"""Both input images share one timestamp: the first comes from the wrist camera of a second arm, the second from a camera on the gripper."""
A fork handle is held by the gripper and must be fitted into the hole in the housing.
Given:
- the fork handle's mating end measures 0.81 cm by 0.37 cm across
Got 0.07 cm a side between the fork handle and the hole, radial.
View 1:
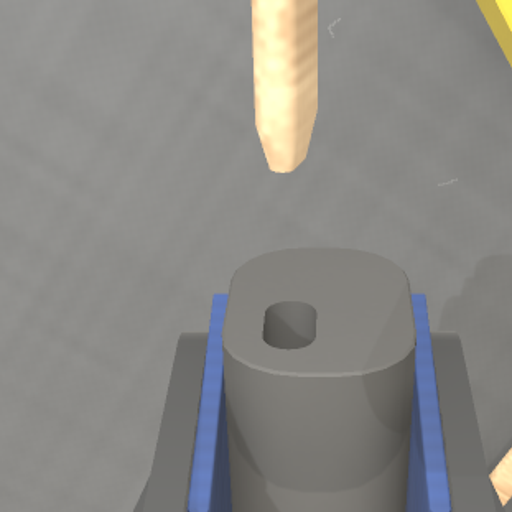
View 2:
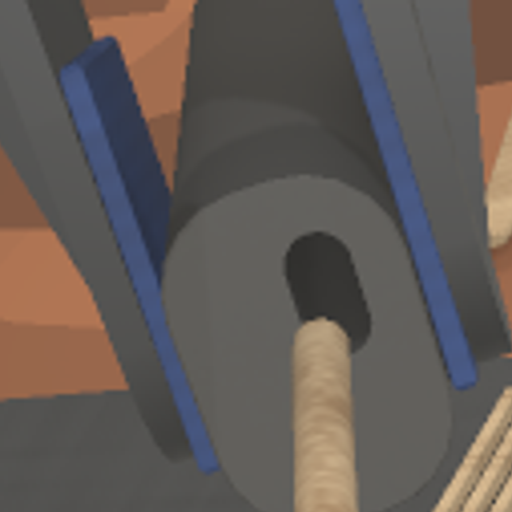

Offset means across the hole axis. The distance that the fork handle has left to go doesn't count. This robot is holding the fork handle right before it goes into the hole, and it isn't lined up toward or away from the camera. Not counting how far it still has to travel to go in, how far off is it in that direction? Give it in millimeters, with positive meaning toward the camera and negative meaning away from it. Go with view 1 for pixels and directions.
+2 mm
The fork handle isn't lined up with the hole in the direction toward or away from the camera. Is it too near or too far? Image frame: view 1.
Too near
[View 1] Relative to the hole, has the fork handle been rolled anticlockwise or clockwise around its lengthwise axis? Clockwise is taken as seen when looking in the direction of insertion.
clockwise
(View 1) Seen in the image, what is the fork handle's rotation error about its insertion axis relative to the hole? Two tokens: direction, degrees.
clockwise 18
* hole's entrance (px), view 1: (290, 324)
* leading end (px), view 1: (287, 162)
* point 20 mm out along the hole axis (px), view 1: (286, 117)
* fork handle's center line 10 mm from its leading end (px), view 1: (286, 40)
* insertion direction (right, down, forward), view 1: [0.00, 0.83, 0.56]
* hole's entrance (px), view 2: (327, 295)
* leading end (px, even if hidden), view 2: (321, 357)
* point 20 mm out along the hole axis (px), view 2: (332, 401)
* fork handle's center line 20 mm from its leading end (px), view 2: (324, 479)
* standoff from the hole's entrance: 17 mm
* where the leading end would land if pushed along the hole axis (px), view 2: (318, 271)
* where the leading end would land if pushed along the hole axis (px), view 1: (290, 334)
